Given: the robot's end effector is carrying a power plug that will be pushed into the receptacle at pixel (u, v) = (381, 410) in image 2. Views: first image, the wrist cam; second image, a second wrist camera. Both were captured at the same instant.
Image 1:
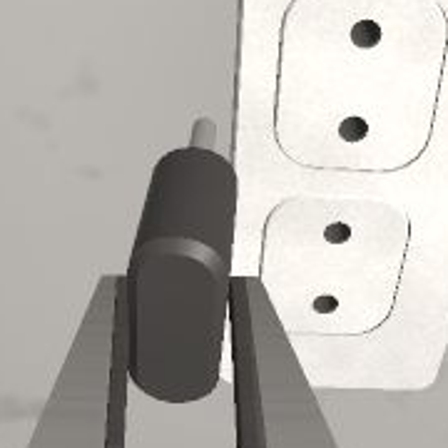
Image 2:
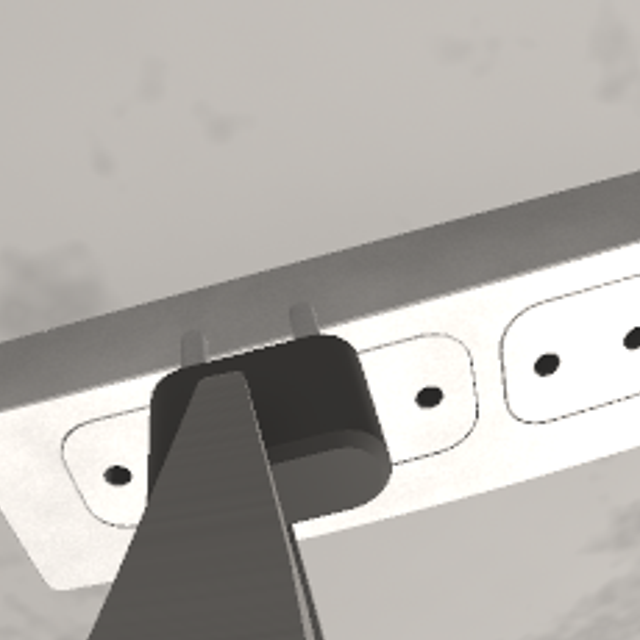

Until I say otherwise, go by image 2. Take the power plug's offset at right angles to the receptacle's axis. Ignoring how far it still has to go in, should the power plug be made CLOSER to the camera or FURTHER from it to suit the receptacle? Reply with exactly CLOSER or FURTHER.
FURTHER
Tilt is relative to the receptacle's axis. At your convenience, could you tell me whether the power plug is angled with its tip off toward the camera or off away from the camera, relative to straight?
Away
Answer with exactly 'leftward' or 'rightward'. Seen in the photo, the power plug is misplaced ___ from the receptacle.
leftward
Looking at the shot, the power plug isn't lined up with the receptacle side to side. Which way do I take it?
Right
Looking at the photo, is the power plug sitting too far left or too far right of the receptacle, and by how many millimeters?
Too far left, 19.7 mm
